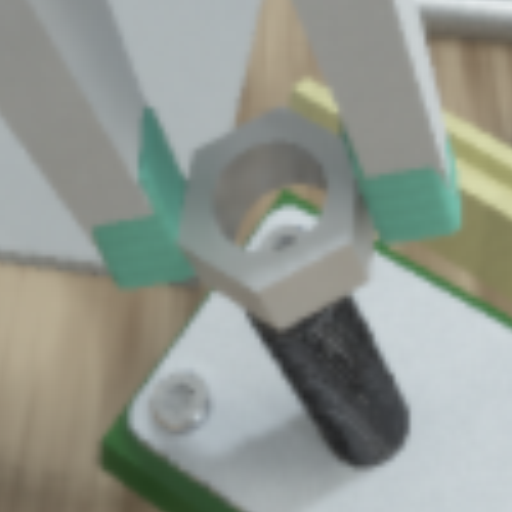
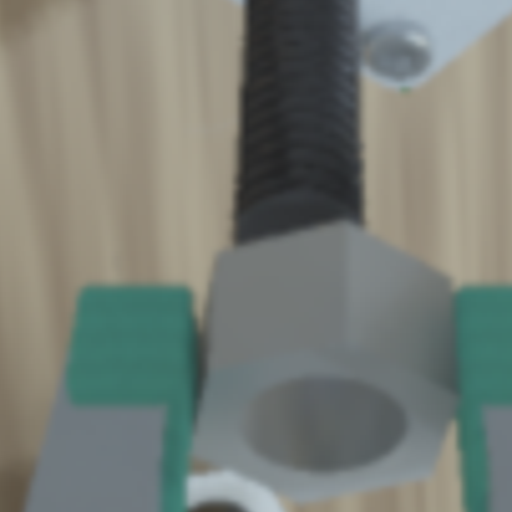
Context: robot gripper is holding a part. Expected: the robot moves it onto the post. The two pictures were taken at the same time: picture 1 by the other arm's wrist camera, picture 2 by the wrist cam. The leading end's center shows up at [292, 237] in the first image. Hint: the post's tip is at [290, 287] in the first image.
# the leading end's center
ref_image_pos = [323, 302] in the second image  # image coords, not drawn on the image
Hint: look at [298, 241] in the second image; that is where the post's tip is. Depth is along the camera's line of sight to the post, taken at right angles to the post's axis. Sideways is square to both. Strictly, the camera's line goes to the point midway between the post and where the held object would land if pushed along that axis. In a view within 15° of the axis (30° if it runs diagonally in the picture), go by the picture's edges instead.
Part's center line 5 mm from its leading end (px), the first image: [278, 212]
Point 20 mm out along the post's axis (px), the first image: [234, 189]
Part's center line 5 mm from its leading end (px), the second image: [323, 373]
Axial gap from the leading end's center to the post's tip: 6.0 mm
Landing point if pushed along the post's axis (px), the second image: [323, 224]
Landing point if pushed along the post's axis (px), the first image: [307, 265]

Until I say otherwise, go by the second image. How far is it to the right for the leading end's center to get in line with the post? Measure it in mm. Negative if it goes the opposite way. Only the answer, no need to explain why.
-1.8

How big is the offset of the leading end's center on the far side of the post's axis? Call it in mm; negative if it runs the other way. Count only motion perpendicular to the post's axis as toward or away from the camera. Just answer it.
-2.0

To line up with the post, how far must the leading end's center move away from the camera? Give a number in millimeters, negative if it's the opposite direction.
2.0
